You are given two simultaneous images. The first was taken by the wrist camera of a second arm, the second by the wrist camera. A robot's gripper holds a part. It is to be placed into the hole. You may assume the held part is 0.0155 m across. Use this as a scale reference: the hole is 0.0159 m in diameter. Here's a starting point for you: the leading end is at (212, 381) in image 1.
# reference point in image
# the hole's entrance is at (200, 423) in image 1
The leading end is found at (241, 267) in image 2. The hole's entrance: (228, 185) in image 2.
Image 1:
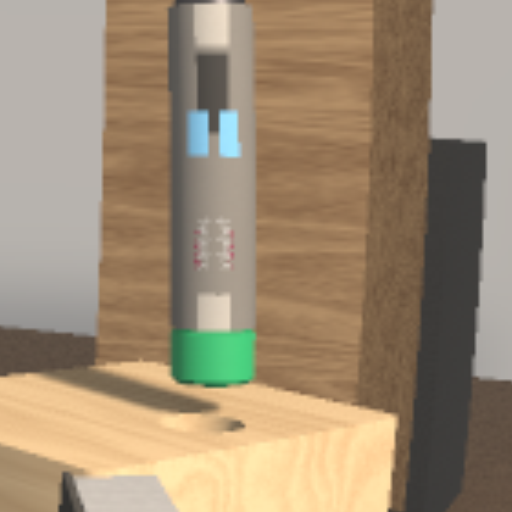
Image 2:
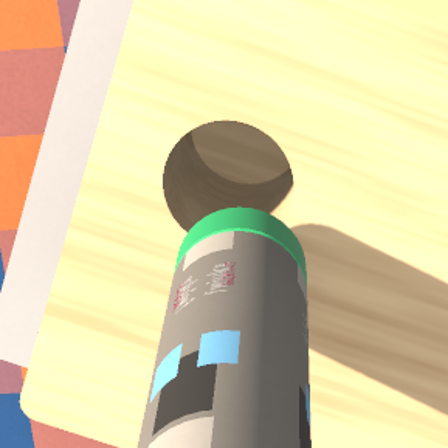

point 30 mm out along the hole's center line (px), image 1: (209, 253)
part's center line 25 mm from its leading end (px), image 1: (213, 243)
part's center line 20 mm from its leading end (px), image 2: (236, 327)
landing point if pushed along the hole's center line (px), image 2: (245, 252)
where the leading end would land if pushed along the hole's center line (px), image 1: (210, 414)
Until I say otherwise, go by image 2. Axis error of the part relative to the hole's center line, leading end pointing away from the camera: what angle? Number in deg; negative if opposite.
0
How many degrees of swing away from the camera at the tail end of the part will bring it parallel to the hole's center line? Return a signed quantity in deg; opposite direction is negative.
0
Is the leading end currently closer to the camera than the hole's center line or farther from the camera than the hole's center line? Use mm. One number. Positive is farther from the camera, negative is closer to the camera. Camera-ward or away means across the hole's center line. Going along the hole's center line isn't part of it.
7
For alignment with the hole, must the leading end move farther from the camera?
no
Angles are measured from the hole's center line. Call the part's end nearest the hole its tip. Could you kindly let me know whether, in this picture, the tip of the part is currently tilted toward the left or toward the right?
The tip is tilted toward the left.
